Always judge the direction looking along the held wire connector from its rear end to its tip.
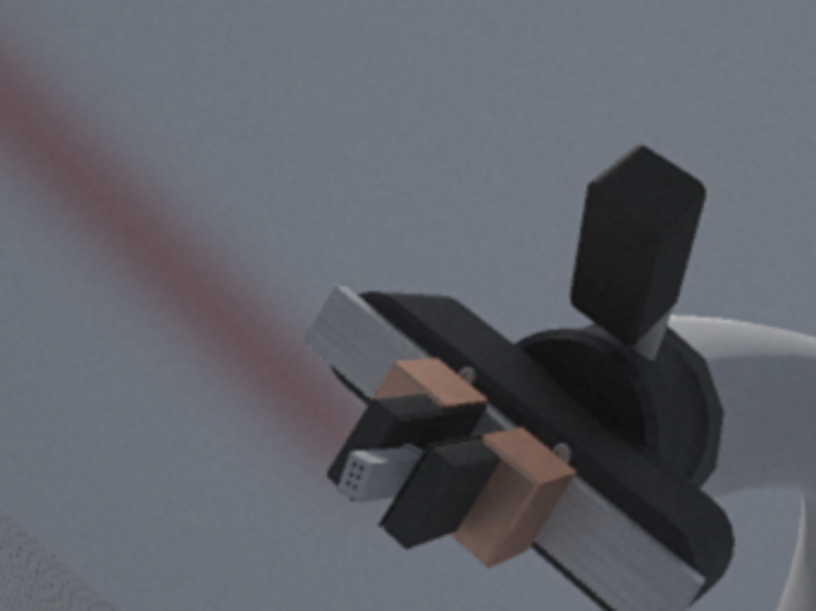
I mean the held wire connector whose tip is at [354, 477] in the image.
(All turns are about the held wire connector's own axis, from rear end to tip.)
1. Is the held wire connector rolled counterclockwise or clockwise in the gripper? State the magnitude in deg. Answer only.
16° clockwise
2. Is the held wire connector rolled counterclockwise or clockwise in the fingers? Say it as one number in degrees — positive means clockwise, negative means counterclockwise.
16
